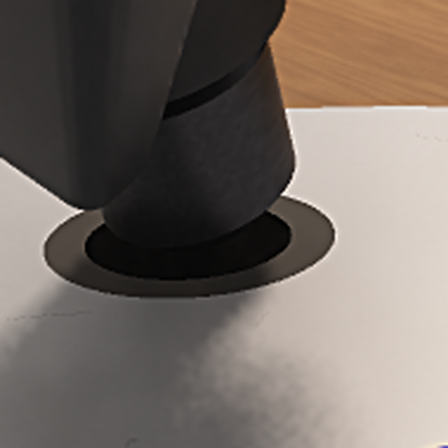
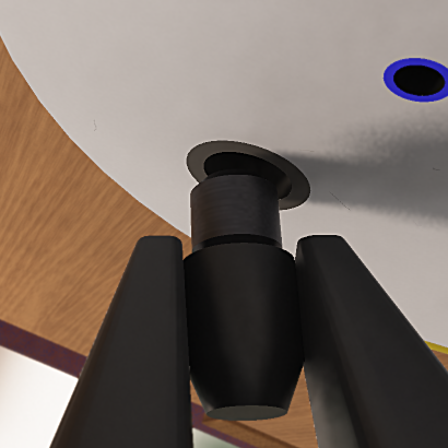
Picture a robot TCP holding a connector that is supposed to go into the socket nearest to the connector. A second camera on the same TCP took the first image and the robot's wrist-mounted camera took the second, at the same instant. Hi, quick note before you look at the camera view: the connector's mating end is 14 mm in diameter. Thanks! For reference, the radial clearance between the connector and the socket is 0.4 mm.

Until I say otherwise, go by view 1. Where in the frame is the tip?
[204, 207]
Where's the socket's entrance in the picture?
[187, 239]
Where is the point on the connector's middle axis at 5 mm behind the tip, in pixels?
[187, 149]
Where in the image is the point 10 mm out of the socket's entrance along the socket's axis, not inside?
[184, 99]
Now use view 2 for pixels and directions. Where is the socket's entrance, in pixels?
[247, 177]
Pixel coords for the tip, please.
[232, 182]
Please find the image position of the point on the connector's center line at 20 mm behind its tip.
[240, 302]
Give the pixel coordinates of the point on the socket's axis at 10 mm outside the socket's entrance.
[230, 230]
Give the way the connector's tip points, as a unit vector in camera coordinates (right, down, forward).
[0.00, -0.87, 0.49]
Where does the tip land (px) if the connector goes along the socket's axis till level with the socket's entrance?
[235, 174]
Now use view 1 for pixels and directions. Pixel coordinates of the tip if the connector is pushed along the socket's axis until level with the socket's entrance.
[204, 231]
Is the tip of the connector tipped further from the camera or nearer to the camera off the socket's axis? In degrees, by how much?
14 deg further
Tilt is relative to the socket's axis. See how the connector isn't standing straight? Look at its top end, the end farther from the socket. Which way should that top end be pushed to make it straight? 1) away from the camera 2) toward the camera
1
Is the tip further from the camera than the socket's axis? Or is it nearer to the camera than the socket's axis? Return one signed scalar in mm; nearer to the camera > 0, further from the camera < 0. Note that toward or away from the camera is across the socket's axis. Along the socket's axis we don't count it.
-1
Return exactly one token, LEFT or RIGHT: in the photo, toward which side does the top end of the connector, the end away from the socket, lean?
LEFT
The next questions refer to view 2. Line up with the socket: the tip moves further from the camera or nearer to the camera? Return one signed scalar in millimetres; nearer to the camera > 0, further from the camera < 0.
0
